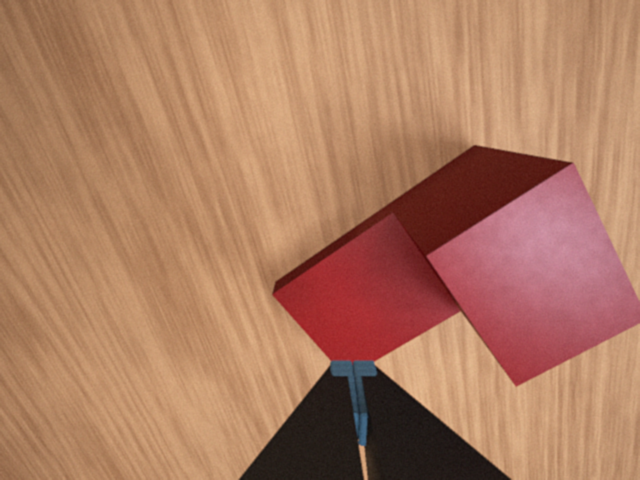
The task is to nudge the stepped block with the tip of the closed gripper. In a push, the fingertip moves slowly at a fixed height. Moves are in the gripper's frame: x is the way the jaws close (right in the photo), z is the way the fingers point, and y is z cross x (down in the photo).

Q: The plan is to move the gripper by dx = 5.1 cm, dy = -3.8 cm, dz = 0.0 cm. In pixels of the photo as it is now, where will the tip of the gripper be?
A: (539, 263)

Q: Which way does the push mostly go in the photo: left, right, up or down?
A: right

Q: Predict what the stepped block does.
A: It slides along with almost no turn.

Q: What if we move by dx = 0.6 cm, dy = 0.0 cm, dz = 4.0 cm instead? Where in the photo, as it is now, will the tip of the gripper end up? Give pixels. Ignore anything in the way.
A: (356, 306)

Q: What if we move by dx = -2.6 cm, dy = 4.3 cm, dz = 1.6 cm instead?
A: (281, 431)

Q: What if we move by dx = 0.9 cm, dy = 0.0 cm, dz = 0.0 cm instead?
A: (381, 373)
